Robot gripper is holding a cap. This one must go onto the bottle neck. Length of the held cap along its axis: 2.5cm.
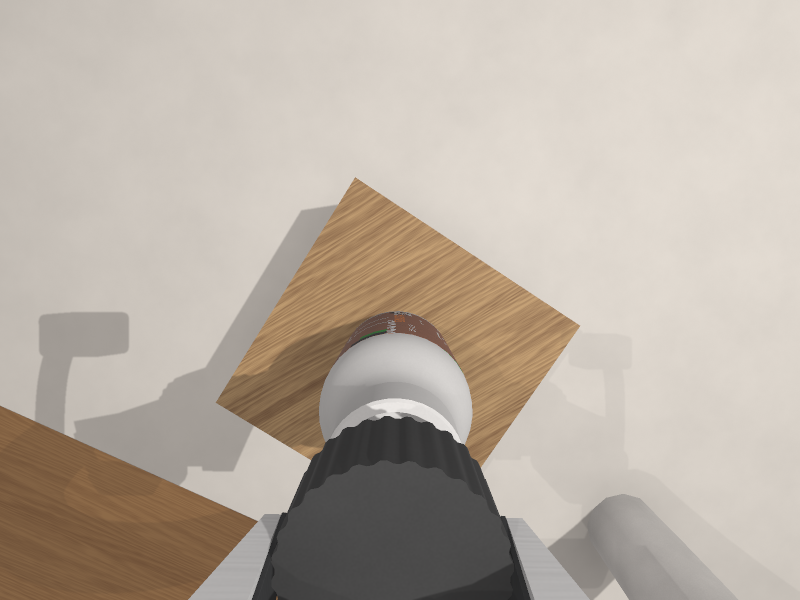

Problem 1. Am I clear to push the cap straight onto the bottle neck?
Yes. It's lined up and straight, so slide it straight on.
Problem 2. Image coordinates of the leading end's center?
(393, 508)
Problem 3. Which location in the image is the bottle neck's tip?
(394, 468)
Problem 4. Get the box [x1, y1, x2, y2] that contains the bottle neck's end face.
[326, 402, 463, 531]
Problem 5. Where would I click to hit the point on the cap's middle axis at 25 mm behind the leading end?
(392, 575)
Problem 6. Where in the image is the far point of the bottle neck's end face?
(393, 532)
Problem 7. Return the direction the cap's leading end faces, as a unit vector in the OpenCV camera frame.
[0.00, -0.11, 0.99]
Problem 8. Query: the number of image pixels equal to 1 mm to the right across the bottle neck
2.9
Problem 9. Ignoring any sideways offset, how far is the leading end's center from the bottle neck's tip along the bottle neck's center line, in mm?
22 mm
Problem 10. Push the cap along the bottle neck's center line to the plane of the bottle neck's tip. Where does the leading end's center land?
(394, 468)
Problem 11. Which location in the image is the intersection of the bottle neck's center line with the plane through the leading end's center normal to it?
(394, 508)
